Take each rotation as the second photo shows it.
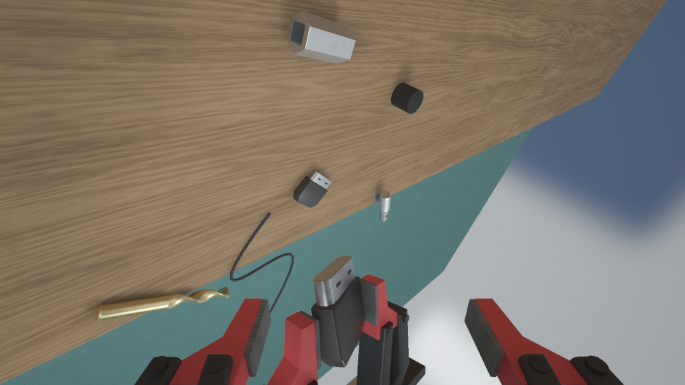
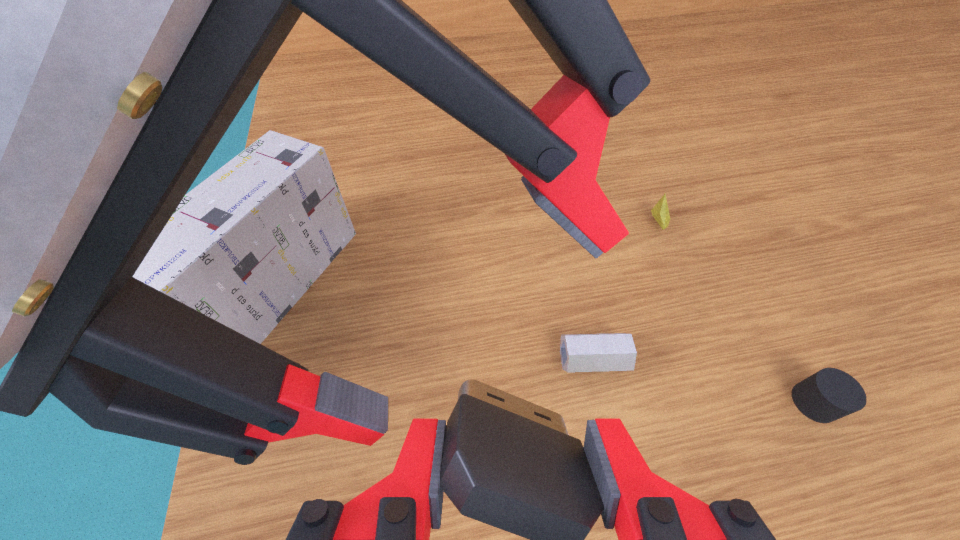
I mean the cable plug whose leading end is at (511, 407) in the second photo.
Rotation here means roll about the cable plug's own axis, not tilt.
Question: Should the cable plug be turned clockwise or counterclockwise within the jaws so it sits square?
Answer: counterclockwise
